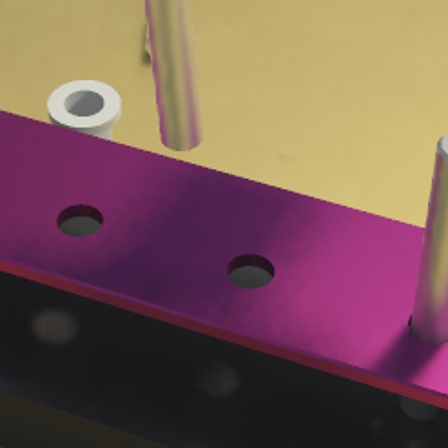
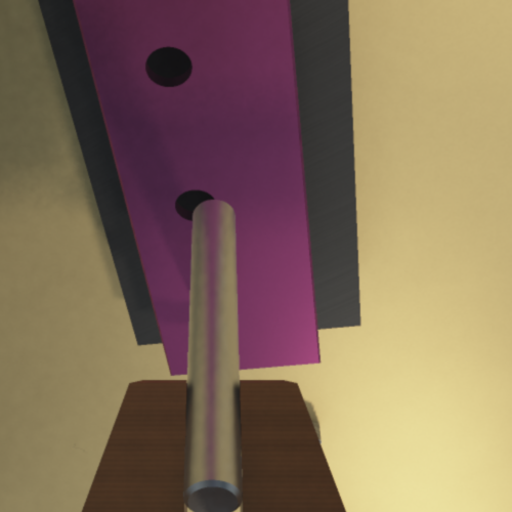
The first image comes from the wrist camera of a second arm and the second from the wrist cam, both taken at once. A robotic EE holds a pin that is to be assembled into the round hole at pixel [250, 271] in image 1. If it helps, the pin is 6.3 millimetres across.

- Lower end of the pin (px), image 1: (182, 139)
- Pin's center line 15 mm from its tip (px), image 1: (173, 55)
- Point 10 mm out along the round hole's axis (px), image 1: (252, 222)
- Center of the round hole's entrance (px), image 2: (195, 205)
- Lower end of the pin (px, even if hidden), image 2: (214, 215)
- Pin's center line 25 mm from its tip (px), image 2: (213, 329)
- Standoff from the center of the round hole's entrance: 17.5 mm
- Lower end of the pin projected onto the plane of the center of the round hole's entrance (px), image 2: (213, 143)
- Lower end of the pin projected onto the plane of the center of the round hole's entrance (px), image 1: (182, 226)
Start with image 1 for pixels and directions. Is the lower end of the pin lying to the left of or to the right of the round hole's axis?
Left
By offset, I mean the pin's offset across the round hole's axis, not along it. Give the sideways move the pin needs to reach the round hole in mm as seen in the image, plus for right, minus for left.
+10.2 mm
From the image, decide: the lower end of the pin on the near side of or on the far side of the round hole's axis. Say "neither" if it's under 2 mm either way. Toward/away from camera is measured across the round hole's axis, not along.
Far side
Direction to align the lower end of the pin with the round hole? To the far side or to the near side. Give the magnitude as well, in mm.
9.0 mm to the near side
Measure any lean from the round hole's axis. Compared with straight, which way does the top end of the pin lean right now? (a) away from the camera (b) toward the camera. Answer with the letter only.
a
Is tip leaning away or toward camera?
toward
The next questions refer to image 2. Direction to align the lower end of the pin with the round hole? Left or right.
Left
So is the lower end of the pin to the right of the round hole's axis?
Yes
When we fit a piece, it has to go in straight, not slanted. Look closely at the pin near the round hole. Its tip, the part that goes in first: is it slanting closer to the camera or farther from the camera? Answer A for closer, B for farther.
B
